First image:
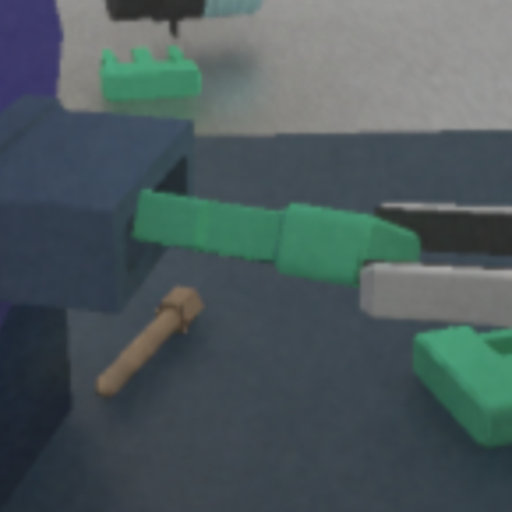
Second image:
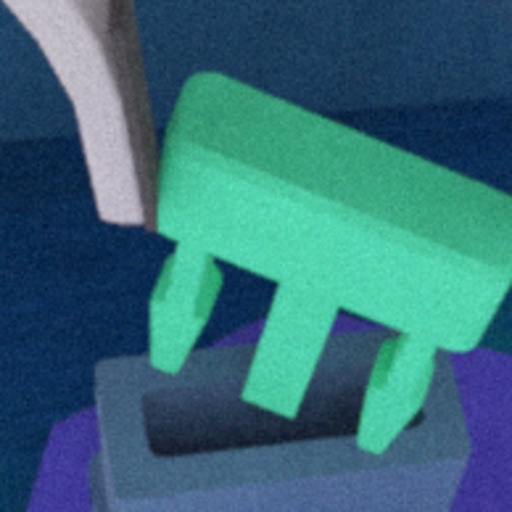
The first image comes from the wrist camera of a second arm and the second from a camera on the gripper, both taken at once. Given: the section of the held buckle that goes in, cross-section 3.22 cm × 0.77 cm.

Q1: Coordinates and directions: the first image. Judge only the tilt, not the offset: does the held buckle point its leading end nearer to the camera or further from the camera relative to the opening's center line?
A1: Further
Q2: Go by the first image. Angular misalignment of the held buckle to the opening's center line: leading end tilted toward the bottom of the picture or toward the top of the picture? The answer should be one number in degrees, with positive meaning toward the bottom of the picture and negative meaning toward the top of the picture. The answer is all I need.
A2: -3
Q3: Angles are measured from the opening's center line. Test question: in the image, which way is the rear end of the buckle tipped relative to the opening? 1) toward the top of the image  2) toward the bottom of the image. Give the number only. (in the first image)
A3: 2
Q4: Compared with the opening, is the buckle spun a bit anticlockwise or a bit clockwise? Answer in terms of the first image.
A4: clockwise
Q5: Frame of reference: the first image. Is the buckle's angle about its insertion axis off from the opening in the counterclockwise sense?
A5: No.
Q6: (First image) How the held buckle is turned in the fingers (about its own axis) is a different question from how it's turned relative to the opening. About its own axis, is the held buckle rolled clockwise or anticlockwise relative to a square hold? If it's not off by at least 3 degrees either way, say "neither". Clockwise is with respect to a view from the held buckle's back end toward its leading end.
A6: Clockwise
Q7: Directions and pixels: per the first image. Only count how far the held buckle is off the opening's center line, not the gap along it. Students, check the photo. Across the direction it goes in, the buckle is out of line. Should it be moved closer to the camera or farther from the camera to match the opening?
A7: Closer
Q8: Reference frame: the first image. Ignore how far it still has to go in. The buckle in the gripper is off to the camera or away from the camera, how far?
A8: Away from the camera, 1.5 mm.
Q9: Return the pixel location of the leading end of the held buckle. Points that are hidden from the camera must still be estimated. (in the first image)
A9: (171, 222)
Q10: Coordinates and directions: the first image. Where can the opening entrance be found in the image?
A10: (158, 210)
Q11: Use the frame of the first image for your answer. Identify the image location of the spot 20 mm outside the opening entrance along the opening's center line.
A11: (275, 221)
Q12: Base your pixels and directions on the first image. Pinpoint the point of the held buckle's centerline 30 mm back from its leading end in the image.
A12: (342, 250)
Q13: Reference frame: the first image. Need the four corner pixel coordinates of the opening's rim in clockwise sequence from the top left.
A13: (186, 151), (187, 198), (126, 277), (124, 224)
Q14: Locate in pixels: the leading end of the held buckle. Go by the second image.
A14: (276, 384)
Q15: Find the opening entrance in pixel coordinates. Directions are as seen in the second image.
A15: (283, 409)
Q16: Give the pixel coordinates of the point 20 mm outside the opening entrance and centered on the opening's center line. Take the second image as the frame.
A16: (296, 315)
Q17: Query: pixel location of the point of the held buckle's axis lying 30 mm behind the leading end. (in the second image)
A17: (334, 226)
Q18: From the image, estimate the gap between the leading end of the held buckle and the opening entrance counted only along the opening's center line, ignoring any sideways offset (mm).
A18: 2.1 mm
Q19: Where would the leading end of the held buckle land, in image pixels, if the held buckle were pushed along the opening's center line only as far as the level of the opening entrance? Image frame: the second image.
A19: (275, 393)
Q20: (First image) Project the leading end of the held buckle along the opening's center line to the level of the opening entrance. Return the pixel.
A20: (159, 221)
